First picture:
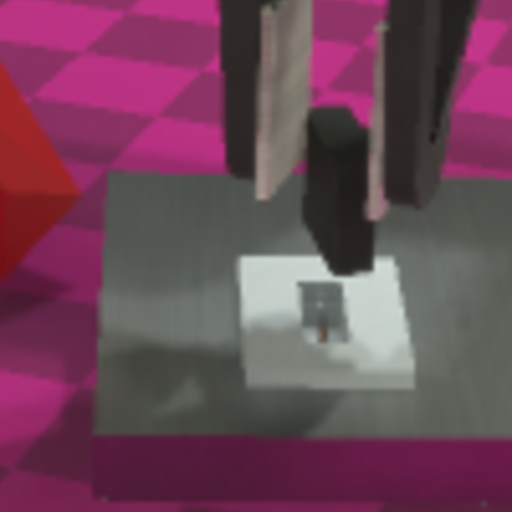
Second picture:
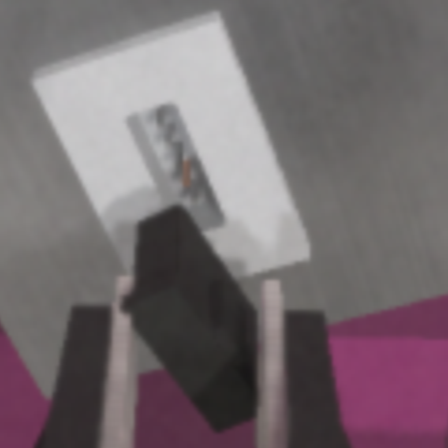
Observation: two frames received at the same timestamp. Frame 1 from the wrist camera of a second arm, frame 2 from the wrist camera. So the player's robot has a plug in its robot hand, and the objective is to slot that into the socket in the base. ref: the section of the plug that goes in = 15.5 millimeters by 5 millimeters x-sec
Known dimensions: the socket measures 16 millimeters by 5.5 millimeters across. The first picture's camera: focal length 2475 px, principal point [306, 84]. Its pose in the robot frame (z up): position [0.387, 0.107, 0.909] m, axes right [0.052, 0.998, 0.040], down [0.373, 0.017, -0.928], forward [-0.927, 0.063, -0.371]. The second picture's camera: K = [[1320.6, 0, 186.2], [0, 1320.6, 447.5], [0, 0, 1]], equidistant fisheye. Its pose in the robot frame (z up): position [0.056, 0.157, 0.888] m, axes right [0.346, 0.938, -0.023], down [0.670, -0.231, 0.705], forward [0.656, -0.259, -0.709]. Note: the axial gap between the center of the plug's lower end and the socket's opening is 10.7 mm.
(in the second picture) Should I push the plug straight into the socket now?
No. Roll the plug 10 degrees clockwise, as seen from its back end. Shift the plug 2.5 mm left and 4.0 mm to the near side. Then push it straight in.
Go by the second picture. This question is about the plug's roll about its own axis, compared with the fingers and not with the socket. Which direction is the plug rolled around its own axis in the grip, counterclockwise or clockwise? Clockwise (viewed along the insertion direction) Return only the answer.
counterclockwise
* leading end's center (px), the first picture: [336, 247]
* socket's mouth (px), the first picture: [323, 311]
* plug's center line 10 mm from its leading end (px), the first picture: [340, 168]
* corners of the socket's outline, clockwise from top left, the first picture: [297, 281], [342, 281], [351, 342], [304, 342]
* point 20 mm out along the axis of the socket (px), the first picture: [330, 157]
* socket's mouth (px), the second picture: [177, 172]
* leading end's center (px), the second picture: [198, 267]
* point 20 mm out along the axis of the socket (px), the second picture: [171, 293]
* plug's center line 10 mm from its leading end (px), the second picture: [197, 333]
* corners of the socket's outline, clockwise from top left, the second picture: [123, 116], [174, 100], [228, 225], [179, 239]
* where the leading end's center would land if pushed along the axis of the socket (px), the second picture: [200, 205]
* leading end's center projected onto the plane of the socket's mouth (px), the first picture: [332, 329]
